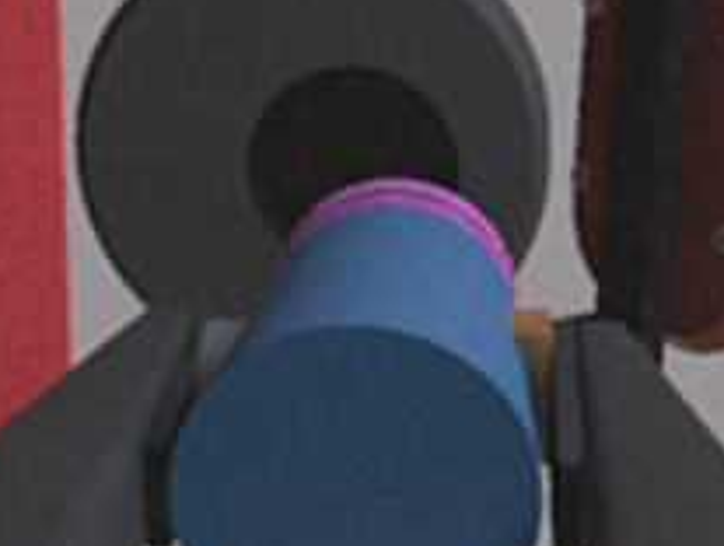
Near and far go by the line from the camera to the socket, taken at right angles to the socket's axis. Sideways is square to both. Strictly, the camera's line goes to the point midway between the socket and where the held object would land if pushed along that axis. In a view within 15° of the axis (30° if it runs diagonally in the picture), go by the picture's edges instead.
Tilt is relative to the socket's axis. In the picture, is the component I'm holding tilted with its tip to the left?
Yes
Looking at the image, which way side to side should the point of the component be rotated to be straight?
Right
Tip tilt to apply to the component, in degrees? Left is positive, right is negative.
-2.1°
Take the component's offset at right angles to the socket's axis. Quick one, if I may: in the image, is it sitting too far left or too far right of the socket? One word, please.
right
